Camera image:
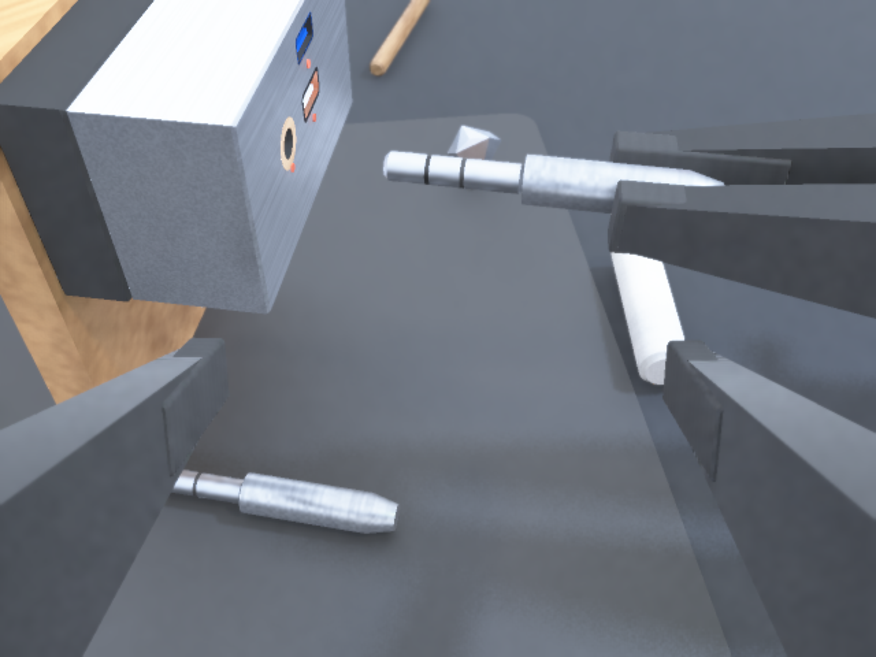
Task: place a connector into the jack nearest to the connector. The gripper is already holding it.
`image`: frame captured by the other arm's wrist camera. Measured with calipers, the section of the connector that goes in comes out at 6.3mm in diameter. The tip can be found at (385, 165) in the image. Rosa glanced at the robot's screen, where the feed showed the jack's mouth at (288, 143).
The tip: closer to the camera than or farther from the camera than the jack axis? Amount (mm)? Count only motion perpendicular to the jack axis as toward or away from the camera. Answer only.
farther, 1.3 mm
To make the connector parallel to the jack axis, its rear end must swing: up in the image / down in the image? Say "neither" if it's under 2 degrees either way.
neither
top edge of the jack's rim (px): (289, 127)
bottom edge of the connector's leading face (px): (385, 175)
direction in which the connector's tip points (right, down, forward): [-0.98, -0.13, 0.14]
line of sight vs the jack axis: 73.8 degrees
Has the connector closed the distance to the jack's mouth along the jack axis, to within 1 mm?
no
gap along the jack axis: 21.4 mm
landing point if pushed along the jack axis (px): (289, 156)
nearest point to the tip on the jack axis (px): (385, 152)
